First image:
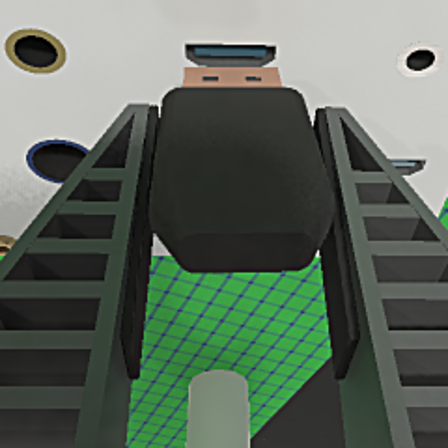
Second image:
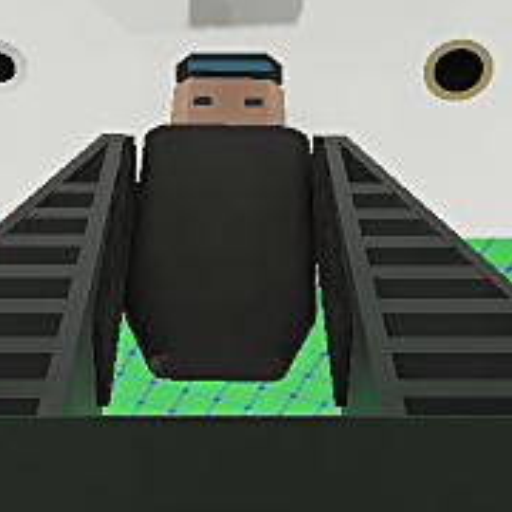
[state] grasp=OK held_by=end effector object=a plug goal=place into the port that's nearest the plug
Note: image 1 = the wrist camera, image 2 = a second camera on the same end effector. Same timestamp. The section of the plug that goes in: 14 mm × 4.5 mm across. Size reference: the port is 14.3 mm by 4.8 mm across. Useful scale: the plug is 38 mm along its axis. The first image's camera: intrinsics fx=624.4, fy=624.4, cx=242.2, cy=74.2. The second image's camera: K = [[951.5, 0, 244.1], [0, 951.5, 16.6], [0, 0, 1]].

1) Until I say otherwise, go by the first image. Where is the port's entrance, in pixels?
(230, 56)
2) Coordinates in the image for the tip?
(230, 79)
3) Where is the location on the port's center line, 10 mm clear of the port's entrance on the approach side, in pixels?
(230, 100)
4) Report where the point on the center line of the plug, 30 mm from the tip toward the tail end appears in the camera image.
(241, 204)
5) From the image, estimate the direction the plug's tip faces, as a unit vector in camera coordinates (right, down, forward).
[-0.06, -0.44, 0.89]
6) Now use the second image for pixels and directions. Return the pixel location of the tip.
(229, 89)
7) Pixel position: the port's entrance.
(229, 68)
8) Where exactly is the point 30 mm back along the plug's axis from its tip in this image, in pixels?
(220, 299)
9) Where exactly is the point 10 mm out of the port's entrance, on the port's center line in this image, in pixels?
(229, 107)
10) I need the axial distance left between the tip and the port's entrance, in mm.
5.5 mm
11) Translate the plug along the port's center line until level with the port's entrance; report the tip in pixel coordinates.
(229, 68)
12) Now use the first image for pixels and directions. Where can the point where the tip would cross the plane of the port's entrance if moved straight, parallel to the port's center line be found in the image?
(230, 56)
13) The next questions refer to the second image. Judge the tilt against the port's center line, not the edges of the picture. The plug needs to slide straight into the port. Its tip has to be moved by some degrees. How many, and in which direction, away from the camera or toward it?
17 degrees, away from the camera.
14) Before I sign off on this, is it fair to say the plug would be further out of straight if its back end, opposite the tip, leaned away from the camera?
Yes
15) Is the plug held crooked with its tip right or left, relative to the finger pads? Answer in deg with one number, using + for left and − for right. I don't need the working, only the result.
-2
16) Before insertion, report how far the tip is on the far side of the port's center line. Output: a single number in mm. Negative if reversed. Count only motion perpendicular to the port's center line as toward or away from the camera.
0.0
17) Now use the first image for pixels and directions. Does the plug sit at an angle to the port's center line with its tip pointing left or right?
left
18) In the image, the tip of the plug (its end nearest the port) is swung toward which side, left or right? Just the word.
left
